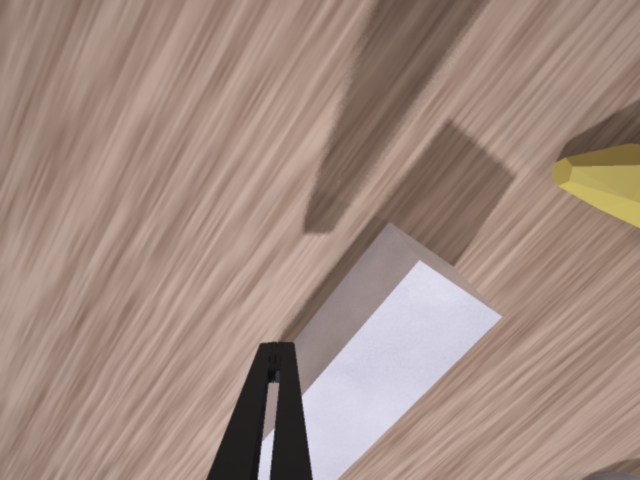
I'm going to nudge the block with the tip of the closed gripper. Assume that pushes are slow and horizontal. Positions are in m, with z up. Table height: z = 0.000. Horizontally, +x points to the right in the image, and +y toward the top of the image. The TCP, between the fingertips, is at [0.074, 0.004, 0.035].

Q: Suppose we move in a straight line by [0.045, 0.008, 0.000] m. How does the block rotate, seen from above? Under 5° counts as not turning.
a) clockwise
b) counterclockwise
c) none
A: a

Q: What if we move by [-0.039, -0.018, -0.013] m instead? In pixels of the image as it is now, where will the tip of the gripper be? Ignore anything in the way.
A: [192, 364]

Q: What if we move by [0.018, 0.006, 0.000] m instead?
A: [323, 332]
